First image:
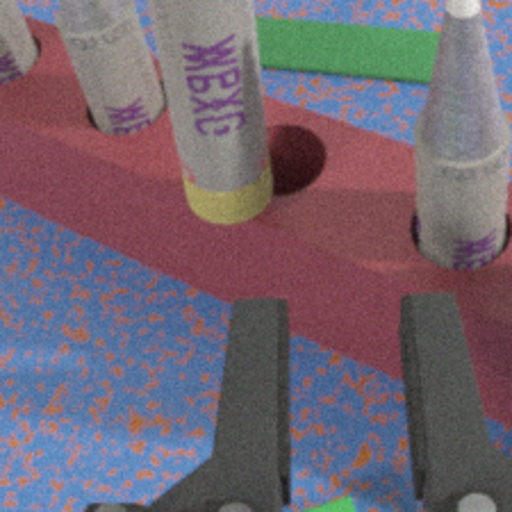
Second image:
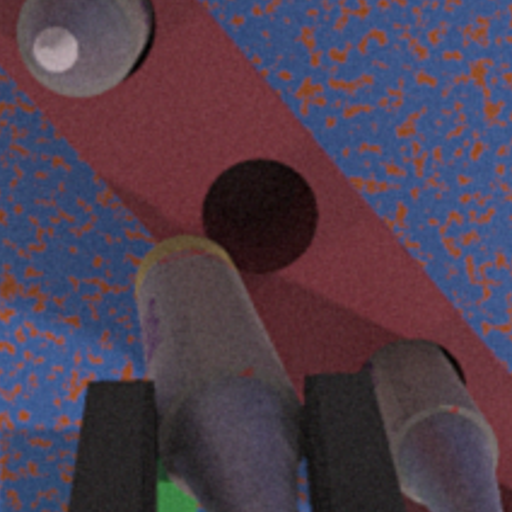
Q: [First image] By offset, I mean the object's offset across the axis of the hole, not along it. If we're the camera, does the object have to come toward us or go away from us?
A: away from us
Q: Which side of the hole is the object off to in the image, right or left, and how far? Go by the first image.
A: Left, 12 mm
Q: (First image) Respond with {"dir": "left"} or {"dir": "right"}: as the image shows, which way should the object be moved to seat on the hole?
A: {"dir": "right"}
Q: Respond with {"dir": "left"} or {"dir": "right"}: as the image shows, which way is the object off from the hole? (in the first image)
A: {"dir": "left"}
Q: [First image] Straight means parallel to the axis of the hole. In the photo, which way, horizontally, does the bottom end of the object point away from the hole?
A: Left
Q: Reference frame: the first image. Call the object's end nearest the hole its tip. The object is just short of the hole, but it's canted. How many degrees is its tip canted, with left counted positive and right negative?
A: +5°
